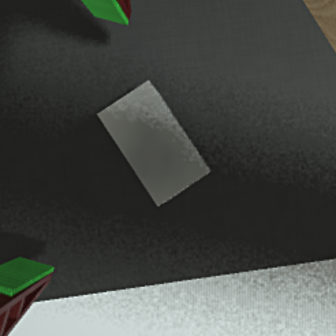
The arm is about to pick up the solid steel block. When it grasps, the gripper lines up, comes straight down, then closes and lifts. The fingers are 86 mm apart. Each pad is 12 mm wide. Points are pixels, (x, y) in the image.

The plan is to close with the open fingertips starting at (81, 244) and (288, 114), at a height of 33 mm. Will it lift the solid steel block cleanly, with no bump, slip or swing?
No.
